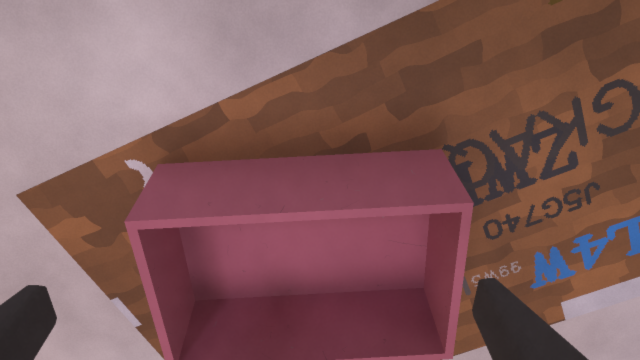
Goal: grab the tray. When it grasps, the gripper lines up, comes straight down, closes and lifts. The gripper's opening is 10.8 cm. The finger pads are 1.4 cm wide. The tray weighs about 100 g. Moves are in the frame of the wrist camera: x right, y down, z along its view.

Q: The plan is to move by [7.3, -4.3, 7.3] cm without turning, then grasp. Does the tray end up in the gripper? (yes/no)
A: no

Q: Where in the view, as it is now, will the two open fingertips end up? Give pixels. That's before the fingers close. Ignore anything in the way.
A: [333, 149] and [595, 148]

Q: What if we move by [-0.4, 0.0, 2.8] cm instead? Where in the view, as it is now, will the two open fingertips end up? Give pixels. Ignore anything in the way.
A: [90, 279] and [435, 274]

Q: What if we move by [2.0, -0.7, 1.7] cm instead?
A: [156, 262] and [524, 257]
